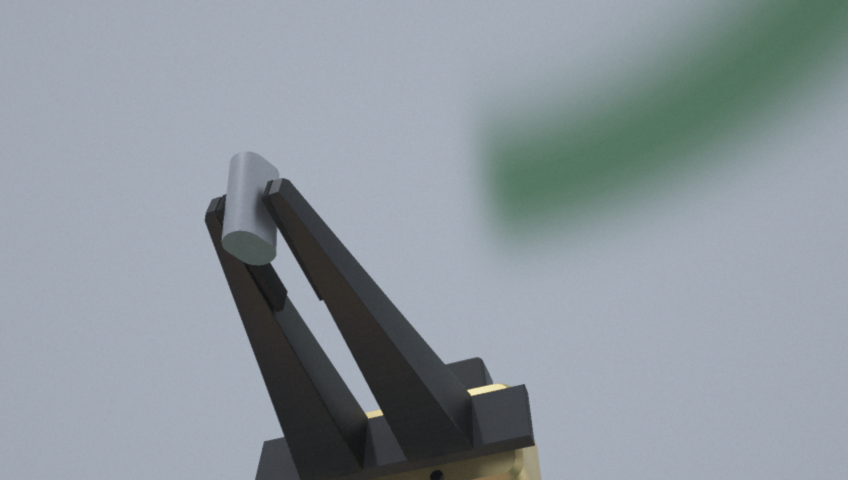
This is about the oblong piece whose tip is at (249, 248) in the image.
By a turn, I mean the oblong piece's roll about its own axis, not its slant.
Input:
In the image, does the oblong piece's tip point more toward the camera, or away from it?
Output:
Toward

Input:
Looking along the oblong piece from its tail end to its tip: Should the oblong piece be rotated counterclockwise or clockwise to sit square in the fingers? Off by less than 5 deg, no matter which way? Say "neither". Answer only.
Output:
Counterclockwise
